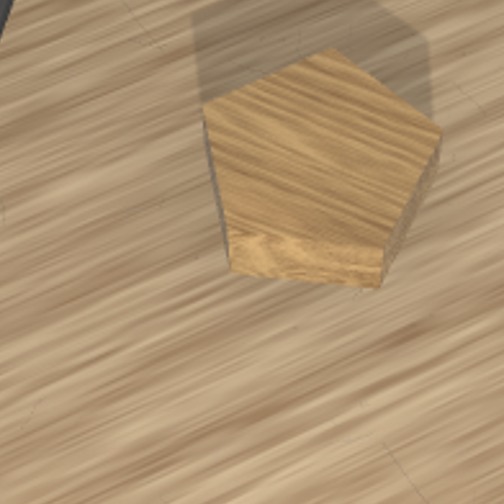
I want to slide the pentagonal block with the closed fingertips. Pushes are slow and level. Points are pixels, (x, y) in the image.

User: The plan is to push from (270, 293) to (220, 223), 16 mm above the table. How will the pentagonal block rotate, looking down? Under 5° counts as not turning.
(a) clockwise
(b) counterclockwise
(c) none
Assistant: a
